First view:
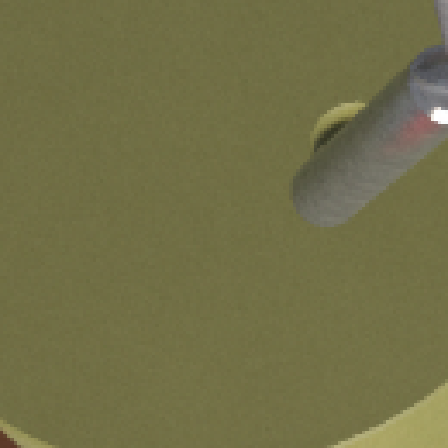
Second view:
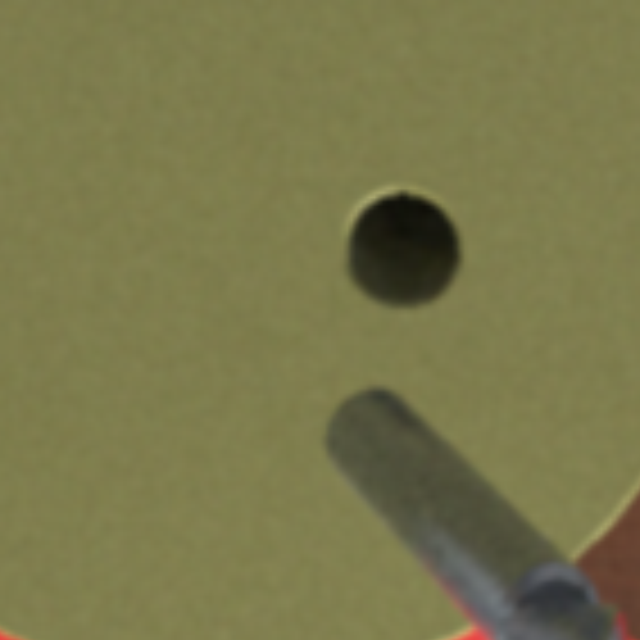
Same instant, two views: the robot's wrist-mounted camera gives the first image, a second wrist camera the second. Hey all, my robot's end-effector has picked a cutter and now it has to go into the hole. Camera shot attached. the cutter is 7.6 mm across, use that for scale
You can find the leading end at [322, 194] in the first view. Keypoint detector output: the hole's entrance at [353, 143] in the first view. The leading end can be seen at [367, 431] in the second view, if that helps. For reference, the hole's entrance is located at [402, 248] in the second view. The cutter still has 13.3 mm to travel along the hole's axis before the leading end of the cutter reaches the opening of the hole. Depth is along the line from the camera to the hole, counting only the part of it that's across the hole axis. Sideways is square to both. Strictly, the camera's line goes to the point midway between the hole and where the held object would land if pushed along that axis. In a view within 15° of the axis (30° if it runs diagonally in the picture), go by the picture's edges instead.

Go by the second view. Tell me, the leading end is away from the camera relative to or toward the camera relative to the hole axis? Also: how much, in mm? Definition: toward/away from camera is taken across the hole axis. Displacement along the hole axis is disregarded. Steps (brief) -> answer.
The second view: leading end at [367, 431], hole at [402, 248]
The first view: leading end at [322, 194], hole at [353, 143]
Let g be the gap along the axis, d the offset away from the second view's camera, and s the offset to the right in the second view
s ≈ 4.4 mm
In the second view it looks 13.6 mm out along the axis: 0.26 g + 0.97 d - 0.04 s = 13.6
In the first view it looks -4.0 mm out along the axis: 0.41 g - 0.61 d - 0.67 s = -4.0
Solving: g = 13.3 mm, d = 10.6 mm
=> 10.6 mm away

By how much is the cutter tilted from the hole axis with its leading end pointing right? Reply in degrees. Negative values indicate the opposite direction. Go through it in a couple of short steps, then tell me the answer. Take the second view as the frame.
Leading end at [367, 431]
30 mm back along its center line: [509, 580]
If it were straight, that would be at [304, 565]
The difference has a component of 191.1 px right
At about 14.69 px/mm, that's 191.1 / 14.69 = 13.0 mm
Its back end leans asin(13.0 / 30) = 26° that way, so its leading end points left
=> -26
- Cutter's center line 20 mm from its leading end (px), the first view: [385, 138]
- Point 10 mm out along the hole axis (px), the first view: [340, 108]
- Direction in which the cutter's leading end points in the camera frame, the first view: [-0.42, 0.39, 0.82]
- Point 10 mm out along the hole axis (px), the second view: [386, 277]
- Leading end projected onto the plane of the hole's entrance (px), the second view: [390, 384]
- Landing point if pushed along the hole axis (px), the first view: [341, 237]
